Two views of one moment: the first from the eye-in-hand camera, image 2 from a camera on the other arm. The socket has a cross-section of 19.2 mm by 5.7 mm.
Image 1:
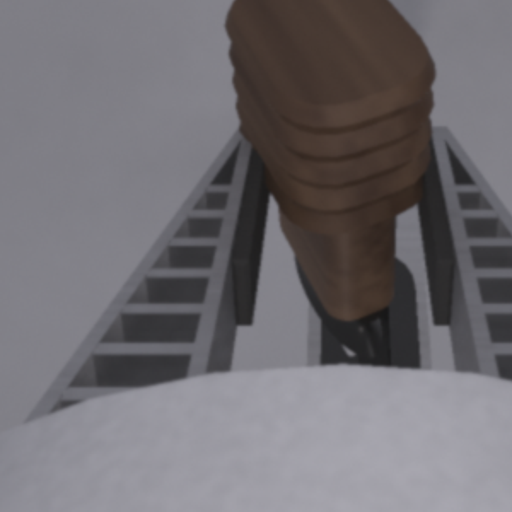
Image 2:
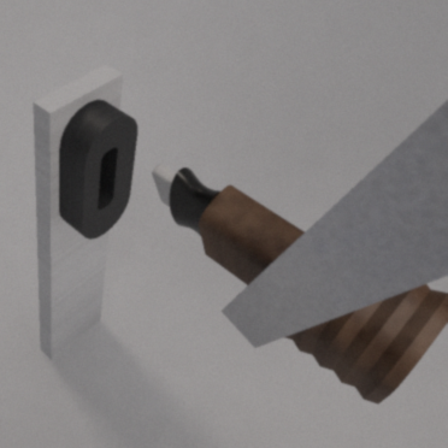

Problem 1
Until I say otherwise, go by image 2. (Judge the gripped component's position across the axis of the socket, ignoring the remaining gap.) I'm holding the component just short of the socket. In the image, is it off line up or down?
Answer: up
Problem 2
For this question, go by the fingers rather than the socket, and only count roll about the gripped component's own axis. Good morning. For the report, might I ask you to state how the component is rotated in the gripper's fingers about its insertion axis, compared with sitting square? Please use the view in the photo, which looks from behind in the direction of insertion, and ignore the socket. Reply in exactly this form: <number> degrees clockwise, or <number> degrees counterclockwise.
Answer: 25 degrees counterclockwise
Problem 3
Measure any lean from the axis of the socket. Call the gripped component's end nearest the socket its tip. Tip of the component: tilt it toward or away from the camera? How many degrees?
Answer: Away, 2°
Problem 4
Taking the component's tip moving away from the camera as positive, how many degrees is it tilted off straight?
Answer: -2°
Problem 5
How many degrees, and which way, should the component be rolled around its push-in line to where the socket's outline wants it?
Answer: 25° clockwise.
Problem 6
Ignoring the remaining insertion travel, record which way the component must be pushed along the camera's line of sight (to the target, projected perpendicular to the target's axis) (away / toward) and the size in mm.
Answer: Toward, 2 mm
